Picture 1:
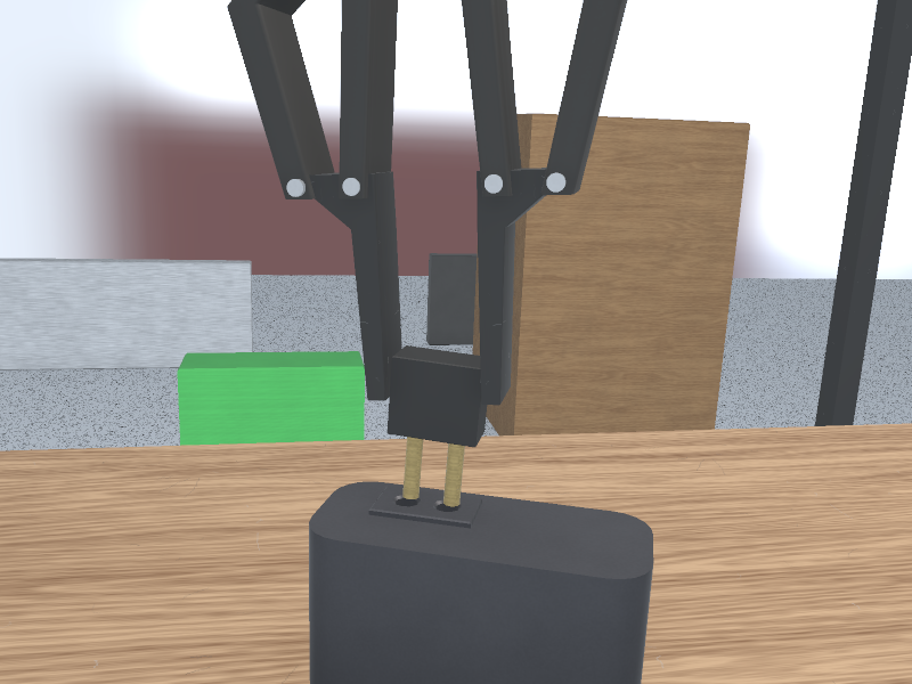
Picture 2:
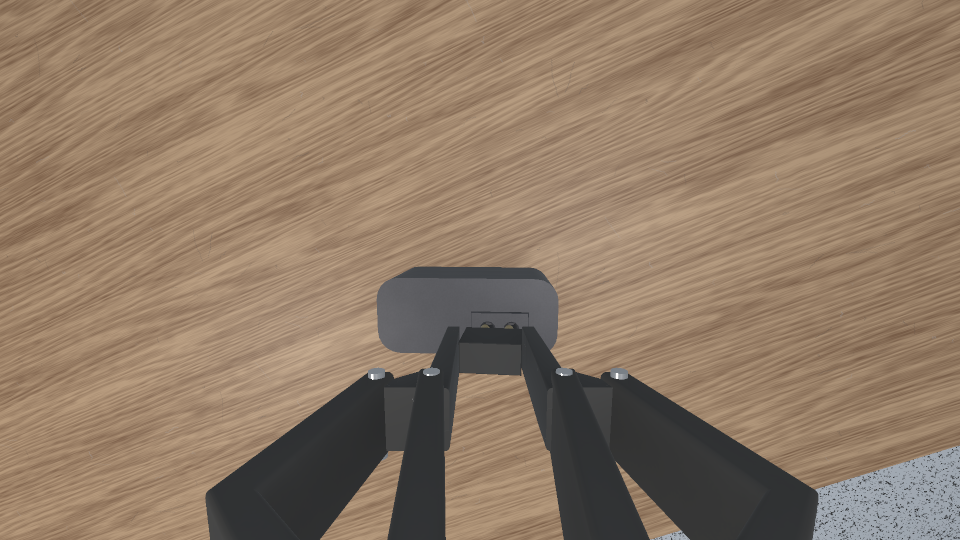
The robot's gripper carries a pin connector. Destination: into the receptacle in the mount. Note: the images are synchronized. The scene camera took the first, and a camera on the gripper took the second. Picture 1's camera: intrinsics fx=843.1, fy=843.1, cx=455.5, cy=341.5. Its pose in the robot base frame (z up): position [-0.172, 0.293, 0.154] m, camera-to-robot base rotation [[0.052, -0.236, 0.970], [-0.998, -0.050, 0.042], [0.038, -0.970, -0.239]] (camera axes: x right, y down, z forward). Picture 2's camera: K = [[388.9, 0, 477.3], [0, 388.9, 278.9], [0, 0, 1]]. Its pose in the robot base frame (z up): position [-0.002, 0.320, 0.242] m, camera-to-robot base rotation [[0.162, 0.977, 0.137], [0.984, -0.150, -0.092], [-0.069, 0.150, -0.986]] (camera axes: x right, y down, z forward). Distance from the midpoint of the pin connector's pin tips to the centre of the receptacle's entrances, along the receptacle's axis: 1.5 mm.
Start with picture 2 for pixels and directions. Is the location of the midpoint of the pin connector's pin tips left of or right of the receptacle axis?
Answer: Left
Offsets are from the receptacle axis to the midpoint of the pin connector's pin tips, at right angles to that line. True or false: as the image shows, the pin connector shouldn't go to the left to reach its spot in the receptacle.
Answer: True
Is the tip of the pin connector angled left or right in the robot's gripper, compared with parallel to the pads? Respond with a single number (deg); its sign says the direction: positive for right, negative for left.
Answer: 6.6
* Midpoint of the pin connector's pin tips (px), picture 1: [431, 499]
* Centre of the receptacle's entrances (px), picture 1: [426, 503]
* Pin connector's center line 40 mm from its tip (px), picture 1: [442, 365]
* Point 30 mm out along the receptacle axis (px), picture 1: [430, 403]
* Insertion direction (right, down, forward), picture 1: [-0.04, 0.97, 0.24]
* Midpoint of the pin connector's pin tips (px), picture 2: [496, 329]
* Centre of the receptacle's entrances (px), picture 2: [499, 329]
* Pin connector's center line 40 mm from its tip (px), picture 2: [490, 356]
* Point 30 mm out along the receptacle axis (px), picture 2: [498, 348]
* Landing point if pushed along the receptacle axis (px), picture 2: [497, 328]
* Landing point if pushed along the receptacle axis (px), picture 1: [430, 504]
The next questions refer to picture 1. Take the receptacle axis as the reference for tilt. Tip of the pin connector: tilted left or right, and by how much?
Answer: Left by 2.6°
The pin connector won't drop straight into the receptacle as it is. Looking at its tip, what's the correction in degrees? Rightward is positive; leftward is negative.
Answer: +2.6°
